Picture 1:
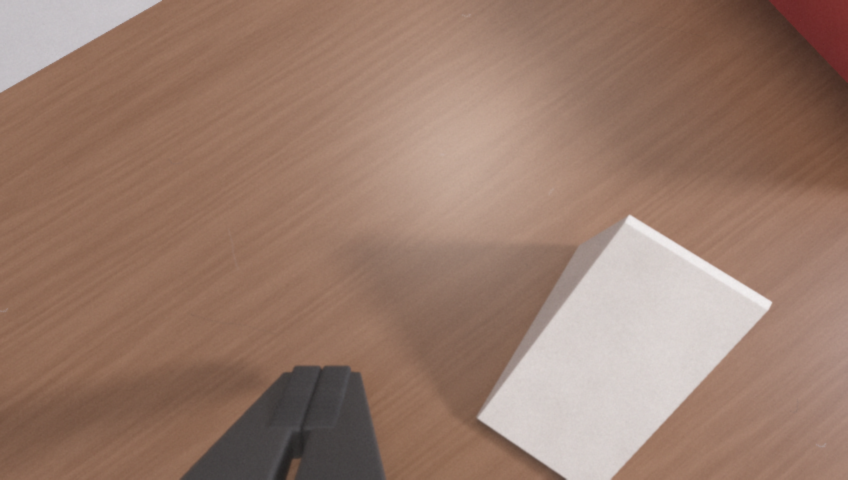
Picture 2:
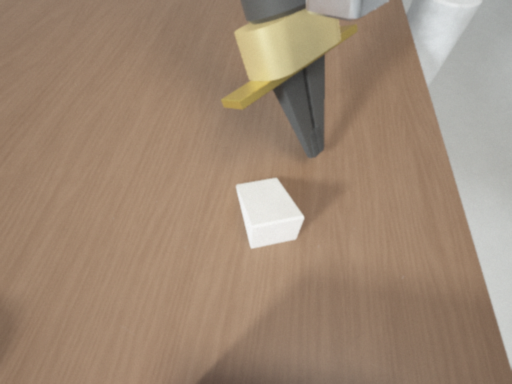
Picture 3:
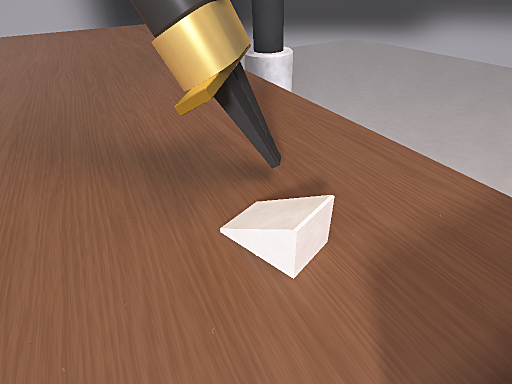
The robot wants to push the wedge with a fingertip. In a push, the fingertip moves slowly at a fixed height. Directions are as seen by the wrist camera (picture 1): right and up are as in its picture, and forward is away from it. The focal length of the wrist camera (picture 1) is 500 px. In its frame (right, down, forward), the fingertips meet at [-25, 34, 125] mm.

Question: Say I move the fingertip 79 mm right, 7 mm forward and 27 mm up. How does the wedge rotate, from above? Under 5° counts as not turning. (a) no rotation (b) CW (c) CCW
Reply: b

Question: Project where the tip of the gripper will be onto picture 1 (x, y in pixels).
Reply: [628, 268]

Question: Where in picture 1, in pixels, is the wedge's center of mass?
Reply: [614, 338]

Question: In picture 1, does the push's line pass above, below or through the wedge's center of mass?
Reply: Above it

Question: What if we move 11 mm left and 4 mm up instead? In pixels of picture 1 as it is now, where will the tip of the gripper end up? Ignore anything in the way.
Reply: [278, 361]

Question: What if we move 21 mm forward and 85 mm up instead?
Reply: [337, 66]
